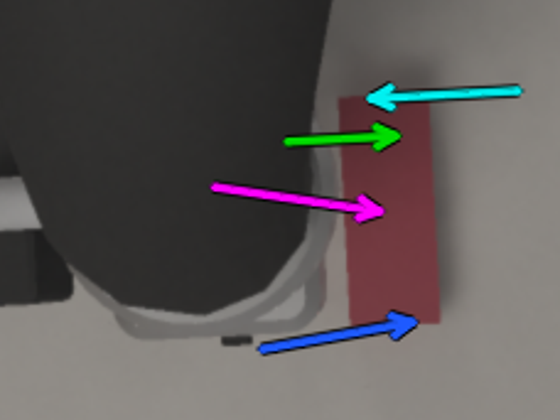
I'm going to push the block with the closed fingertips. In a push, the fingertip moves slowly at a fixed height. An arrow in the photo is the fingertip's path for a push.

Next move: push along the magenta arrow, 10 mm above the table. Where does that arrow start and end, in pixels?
From (214, 187) to (379, 211)

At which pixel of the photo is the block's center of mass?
(389, 210)

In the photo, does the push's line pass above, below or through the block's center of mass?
Through it

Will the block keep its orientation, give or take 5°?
Yes
